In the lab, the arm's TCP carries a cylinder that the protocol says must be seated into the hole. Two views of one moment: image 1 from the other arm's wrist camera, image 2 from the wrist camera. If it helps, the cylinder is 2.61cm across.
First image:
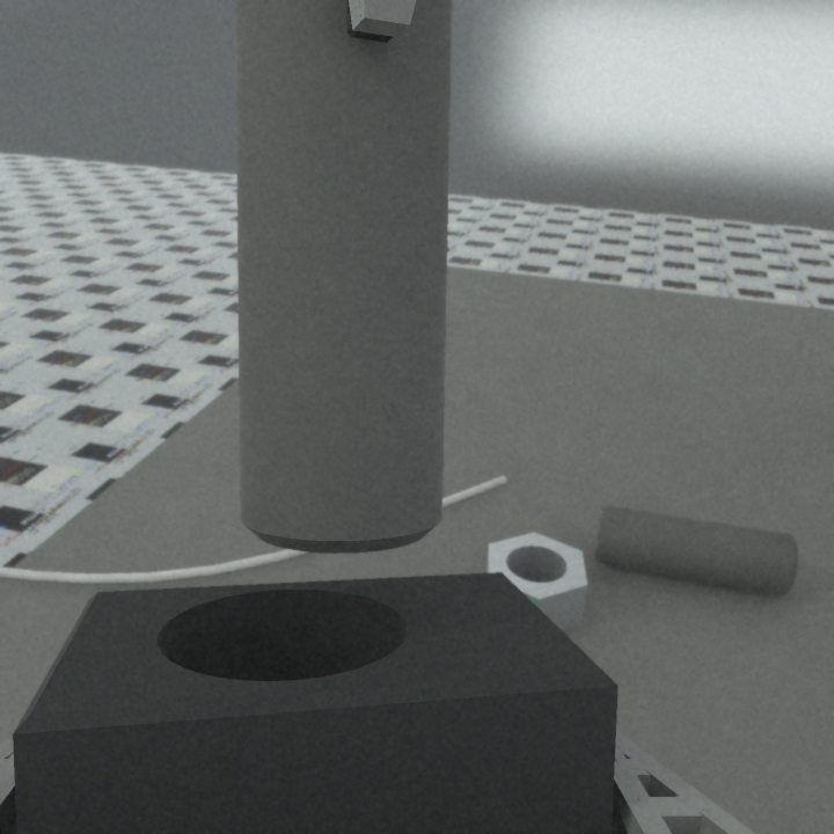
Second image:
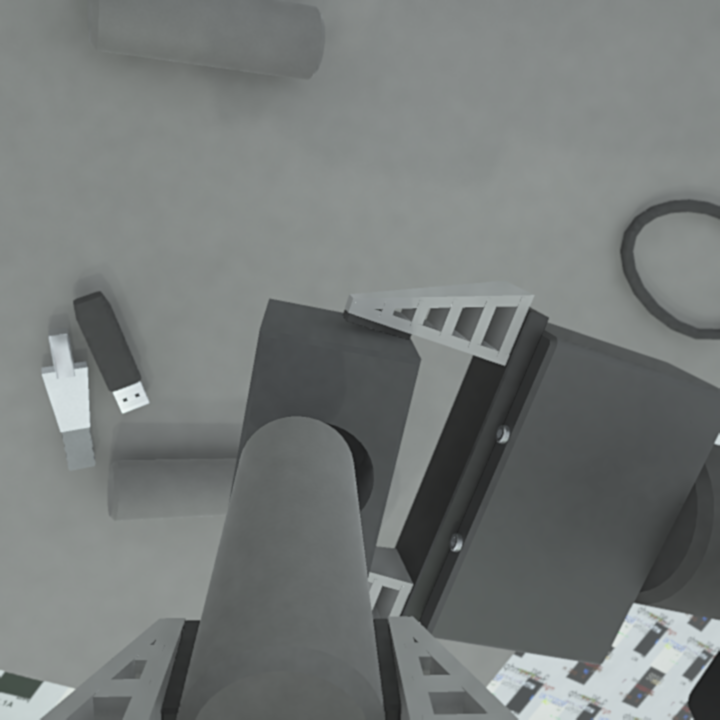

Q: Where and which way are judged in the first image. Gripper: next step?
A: Shift the cylinder 7.1 mm left and 5.9 mm towards the camera. Then guide it straight in.
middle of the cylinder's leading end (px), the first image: [342, 530]
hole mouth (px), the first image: [285, 628]
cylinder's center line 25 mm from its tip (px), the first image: [343, 337]
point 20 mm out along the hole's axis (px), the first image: [285, 469]
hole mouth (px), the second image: [313, 478]
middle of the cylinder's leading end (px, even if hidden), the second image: [296, 466]
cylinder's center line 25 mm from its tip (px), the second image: [293, 520]
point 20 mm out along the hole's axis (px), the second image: [313, 518]
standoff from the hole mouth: 10.8 mm
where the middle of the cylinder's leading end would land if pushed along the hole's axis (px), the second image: [297, 447]
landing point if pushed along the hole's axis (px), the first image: [341, 610]
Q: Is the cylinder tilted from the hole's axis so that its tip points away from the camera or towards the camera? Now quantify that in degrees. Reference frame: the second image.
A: 0°
